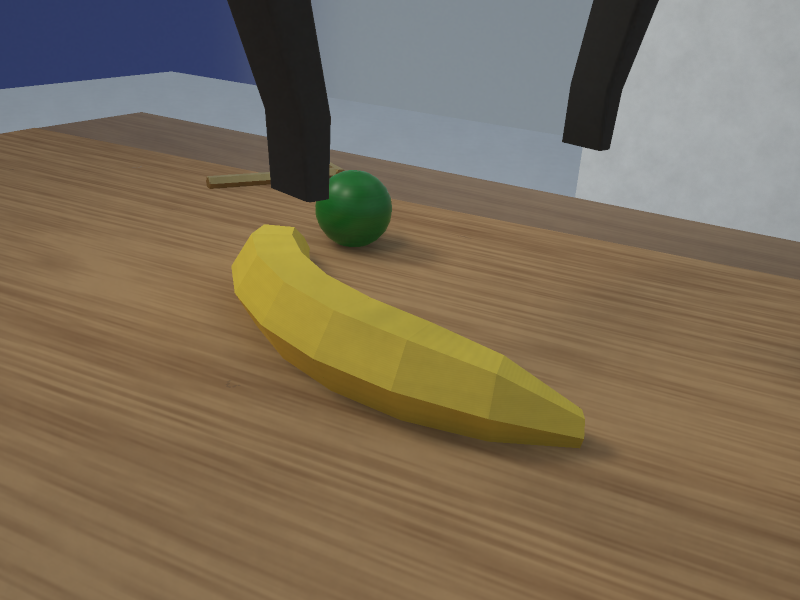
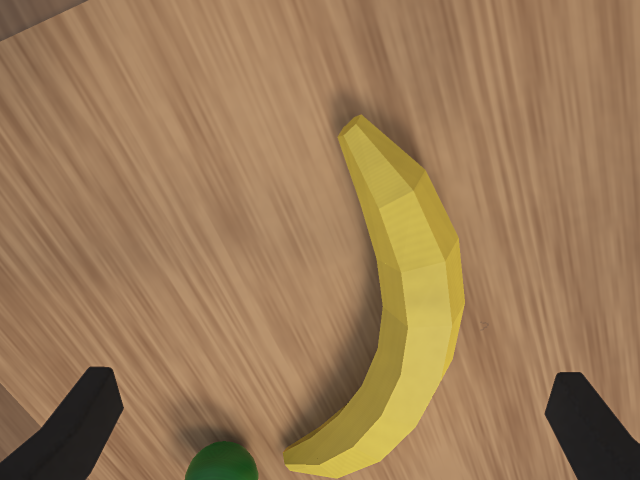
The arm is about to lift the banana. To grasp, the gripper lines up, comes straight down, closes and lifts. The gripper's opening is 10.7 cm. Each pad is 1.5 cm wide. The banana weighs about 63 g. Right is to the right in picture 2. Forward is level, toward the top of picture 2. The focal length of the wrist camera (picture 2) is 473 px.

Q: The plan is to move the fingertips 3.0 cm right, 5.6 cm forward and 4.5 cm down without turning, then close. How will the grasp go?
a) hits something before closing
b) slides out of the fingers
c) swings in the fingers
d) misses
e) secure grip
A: d

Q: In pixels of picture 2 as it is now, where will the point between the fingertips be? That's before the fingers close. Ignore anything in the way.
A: (445, 120)

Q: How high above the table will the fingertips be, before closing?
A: 1.6 cm

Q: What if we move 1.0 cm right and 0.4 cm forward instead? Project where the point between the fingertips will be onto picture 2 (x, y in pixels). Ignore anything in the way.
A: (374, 381)

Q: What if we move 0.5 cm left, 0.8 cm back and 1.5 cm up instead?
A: (311, 467)
